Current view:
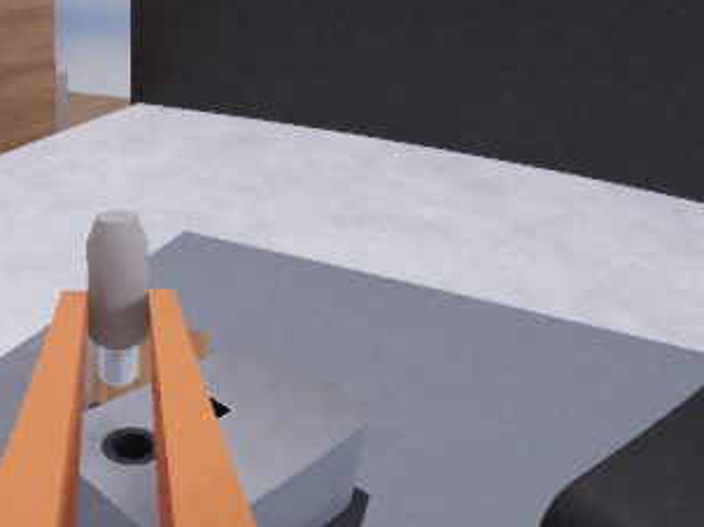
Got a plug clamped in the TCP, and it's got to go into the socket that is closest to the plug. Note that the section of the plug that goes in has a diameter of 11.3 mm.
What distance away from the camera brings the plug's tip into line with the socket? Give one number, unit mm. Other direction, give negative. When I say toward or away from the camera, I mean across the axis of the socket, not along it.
-7.8
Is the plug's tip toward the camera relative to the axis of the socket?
no
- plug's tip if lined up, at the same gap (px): (133, 394)
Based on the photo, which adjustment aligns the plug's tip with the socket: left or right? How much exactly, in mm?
right, 4.0 mm
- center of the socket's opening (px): (132, 445)
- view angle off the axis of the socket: 51°
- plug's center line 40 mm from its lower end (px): (117, 244)
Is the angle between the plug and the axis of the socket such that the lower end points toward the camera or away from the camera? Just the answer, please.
toward
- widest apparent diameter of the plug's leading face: 28 px
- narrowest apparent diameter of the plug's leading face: 14 px
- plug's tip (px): (118, 378)
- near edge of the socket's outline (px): (132, 459)
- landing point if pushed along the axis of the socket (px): (118, 429)
